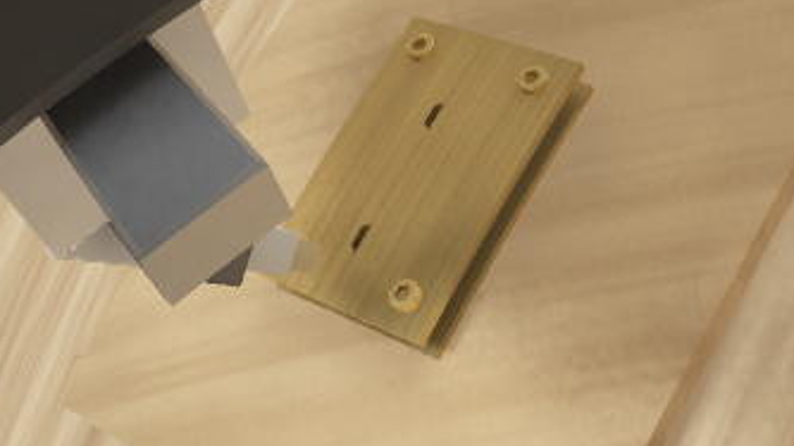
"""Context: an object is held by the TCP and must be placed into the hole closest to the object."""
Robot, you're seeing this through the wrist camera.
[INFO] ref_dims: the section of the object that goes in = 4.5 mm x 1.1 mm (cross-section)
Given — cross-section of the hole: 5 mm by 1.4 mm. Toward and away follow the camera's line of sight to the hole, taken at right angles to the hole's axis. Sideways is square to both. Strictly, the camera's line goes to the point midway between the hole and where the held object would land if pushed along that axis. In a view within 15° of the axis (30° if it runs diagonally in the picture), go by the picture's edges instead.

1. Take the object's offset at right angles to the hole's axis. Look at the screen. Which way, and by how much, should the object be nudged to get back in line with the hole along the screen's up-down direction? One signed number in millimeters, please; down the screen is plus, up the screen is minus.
-6.6 mm
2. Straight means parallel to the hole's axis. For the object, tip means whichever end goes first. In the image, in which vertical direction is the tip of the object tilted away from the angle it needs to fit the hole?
Up
